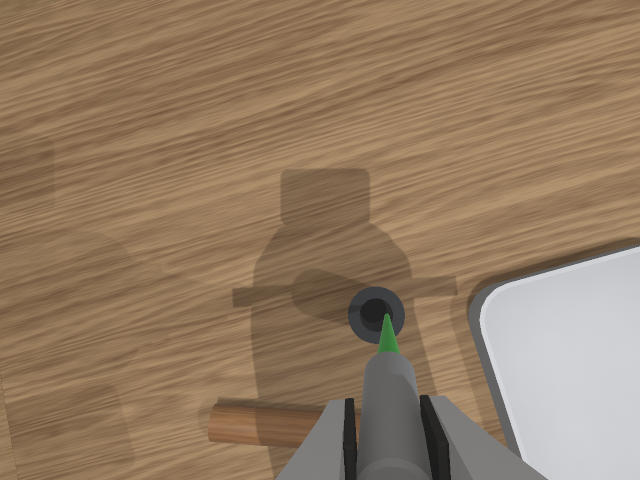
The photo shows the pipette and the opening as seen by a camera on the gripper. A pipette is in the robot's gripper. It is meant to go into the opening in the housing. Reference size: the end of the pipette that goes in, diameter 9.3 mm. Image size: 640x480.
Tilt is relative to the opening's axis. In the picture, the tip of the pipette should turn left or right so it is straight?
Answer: left
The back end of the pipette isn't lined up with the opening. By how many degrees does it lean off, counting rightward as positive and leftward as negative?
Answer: -2.6°
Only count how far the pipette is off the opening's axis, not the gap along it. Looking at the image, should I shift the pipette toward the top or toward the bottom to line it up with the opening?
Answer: Shift it toward the bottom of the image.
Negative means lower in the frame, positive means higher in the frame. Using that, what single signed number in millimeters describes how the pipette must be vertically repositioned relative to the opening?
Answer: -1 mm
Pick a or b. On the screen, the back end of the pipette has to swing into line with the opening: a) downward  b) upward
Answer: b
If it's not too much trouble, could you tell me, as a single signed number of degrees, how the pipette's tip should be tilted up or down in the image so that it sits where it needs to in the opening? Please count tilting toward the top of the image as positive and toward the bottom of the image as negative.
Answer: -15.0°
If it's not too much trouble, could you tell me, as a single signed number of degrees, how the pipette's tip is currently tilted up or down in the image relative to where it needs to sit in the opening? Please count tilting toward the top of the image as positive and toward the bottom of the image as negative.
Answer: +15.0°
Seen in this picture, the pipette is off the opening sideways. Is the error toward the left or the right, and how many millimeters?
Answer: Toward the right, 4 mm
